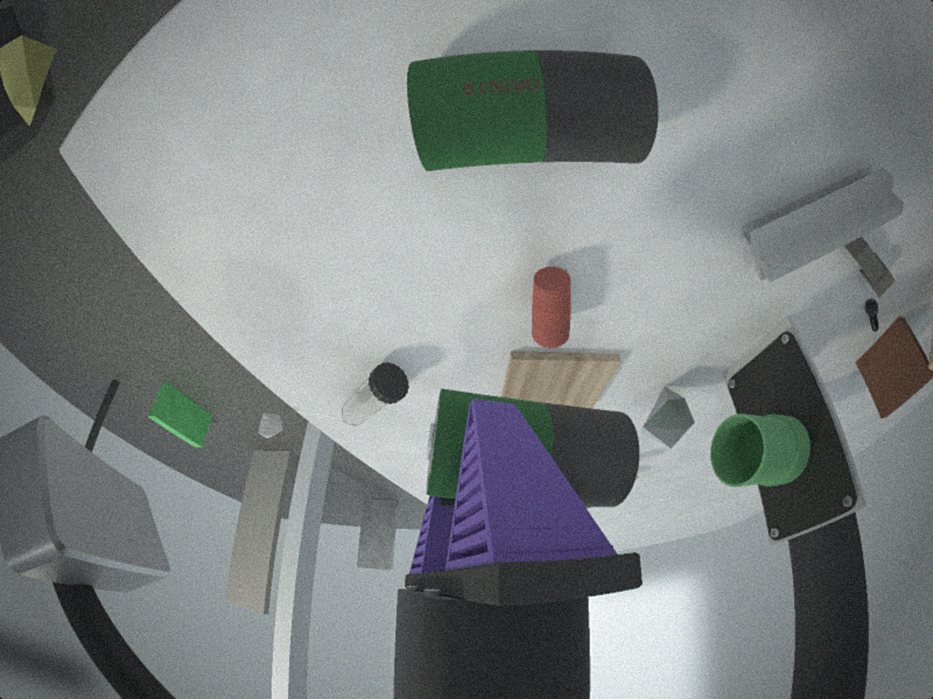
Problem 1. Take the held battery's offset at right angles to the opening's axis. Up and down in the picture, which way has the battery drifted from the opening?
Down
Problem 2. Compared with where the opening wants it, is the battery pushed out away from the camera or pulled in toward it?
Pulled in
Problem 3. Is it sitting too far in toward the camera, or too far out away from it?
Too far in toward the camera
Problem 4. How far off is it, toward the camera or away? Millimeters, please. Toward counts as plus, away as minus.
+10 mm
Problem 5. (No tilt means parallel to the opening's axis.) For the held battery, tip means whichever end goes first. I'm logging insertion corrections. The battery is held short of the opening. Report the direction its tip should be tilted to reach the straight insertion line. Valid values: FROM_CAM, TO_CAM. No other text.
FROM_CAM
